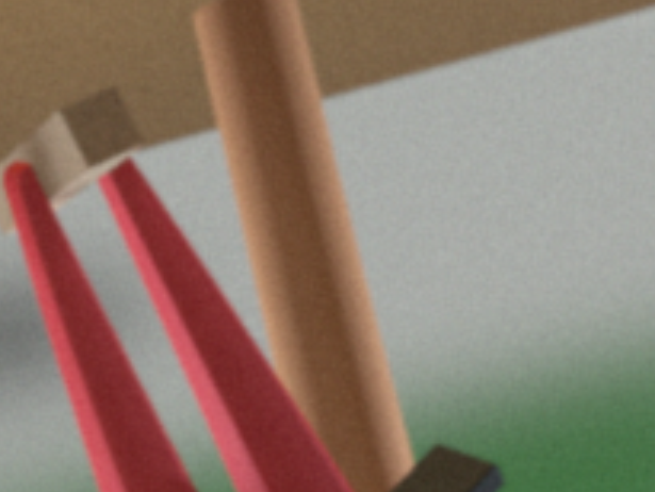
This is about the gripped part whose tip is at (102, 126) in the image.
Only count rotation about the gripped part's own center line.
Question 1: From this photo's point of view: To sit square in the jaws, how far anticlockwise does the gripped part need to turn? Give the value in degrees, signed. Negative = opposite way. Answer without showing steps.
+12
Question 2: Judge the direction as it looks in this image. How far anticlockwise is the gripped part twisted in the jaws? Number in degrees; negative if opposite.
-12
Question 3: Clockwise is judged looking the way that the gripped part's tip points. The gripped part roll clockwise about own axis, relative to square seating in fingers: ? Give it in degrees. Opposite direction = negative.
-12
